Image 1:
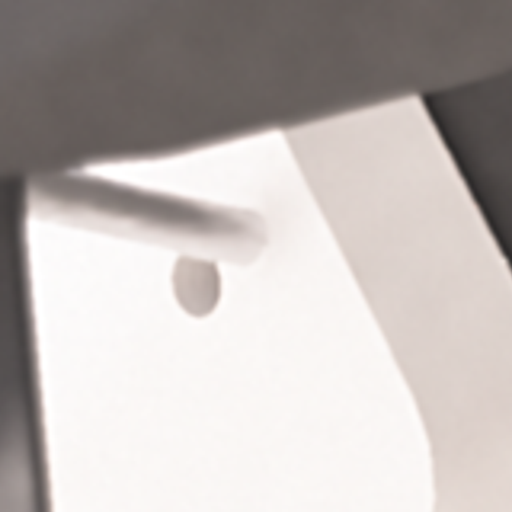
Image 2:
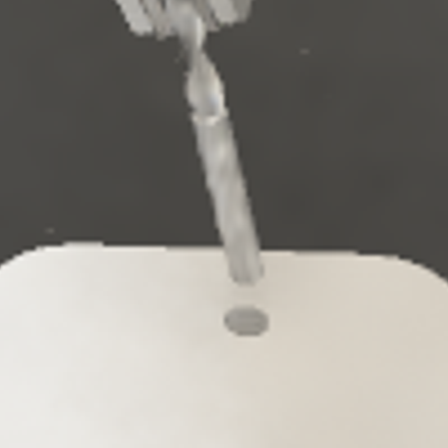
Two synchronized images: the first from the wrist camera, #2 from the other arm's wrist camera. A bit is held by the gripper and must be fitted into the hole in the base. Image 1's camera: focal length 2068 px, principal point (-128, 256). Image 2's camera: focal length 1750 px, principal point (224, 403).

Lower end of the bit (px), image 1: (251, 239)
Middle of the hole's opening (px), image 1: (196, 282)
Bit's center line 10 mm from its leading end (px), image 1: (140, 213)
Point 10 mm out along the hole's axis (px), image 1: (93, 296)
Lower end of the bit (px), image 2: (248, 276)
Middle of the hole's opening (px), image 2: (246, 321)
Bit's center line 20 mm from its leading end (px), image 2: (215, 138)
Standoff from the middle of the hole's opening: 0.8 mm
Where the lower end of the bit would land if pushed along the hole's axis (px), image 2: (248, 281)
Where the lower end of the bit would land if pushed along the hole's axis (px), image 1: (259, 238)

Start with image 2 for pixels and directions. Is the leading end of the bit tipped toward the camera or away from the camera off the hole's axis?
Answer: Toward

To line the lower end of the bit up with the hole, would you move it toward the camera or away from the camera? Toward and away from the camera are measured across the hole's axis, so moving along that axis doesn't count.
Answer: Toward

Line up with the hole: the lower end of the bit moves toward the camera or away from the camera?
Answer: Toward

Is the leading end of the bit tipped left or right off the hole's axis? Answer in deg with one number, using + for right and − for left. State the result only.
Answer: 16
